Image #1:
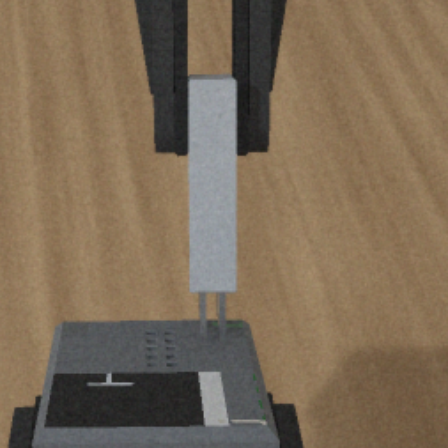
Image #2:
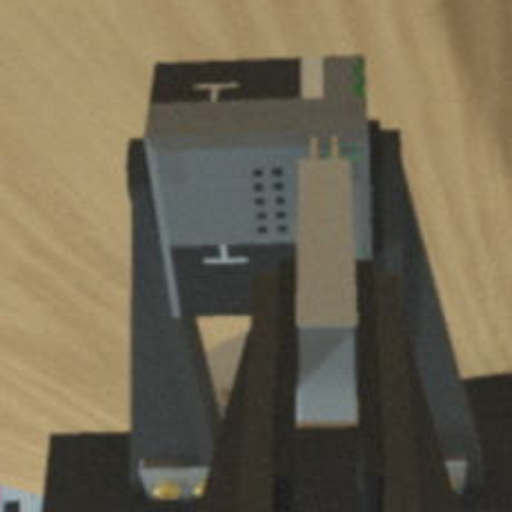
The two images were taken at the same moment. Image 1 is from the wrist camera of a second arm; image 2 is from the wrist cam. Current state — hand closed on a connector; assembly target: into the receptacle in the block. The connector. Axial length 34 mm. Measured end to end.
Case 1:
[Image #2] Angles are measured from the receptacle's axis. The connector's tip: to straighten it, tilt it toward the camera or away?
Toward, by 6°.
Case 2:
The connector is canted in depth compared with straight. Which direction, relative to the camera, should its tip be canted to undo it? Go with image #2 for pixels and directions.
Toward the camera
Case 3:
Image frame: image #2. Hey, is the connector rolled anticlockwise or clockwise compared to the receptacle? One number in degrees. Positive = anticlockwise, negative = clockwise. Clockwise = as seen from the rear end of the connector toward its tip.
-2
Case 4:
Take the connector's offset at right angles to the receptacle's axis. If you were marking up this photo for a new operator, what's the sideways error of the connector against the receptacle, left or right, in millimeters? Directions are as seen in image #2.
Right, 6.8 mm
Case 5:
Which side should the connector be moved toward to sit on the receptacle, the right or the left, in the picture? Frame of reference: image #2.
left
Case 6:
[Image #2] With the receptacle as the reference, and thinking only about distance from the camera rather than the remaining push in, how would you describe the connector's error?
Closer to the camera than the target
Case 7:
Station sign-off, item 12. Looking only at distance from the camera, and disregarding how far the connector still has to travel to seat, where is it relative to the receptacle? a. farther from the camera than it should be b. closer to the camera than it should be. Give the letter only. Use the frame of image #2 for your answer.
b
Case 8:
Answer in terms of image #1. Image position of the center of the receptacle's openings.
(161, 347)
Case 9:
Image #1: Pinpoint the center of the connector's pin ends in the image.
(211, 325)
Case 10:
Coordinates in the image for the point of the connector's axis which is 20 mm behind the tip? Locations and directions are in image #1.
(211, 182)
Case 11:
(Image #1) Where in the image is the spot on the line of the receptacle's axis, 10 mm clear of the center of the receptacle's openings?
(160, 277)
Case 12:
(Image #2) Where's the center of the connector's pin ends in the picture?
(324, 172)
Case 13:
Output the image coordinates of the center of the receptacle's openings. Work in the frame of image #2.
(270, 201)
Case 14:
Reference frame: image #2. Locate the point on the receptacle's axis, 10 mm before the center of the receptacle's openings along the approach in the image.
(268, 260)
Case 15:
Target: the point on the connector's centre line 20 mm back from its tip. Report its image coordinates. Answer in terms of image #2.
(325, 281)
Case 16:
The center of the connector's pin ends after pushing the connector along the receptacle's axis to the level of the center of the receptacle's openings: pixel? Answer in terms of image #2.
(324, 167)
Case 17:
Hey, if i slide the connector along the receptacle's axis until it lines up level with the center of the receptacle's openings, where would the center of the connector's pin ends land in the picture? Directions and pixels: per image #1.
(211, 330)
